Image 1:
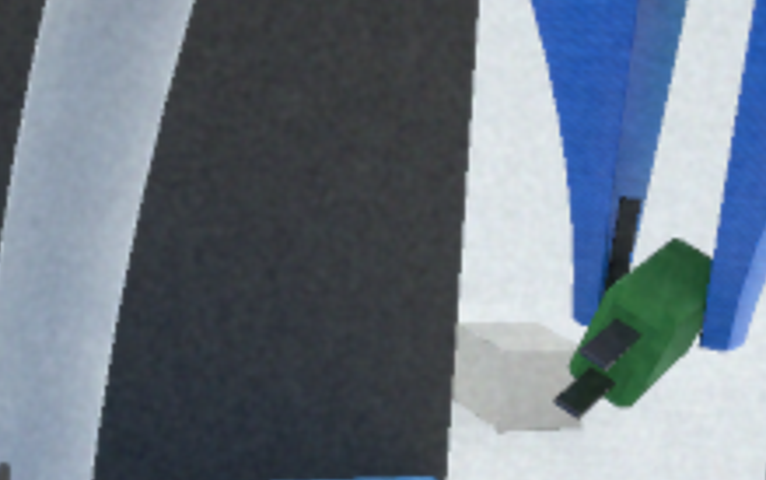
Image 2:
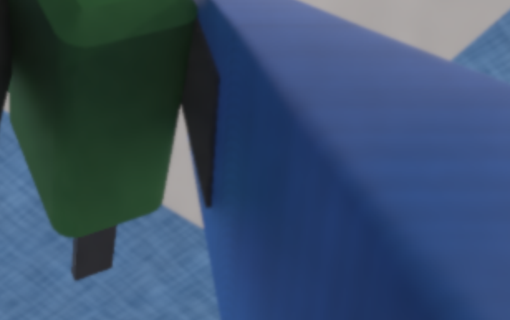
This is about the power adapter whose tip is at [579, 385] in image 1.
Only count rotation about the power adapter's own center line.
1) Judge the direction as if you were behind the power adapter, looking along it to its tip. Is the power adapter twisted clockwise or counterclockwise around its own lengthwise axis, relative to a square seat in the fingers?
Counterclockwise
